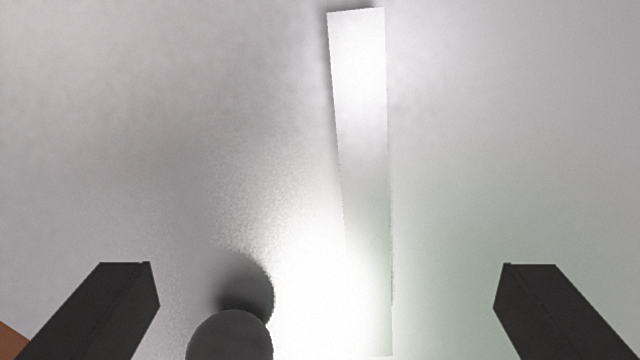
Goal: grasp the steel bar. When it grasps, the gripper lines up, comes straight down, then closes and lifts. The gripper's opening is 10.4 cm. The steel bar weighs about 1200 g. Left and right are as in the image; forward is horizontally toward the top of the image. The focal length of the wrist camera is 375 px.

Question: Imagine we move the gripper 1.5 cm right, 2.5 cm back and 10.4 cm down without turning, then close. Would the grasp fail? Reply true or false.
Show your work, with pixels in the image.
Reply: Open fingertips: (262, 198) and (441, 199)
Their height above the table: 1.7 cm
Way in: clear.
The fingers overlap it by 1.2 cm from their tips.
Width at the pads: 2.6 cm
Once gripped, the pads press on it about 5° from head-on.
Weight: about 1200 g
Center of mass: (364, 208), 0.7 cm horizontally from the middle of where it's gripped
The pads can hold that.
Answer: false
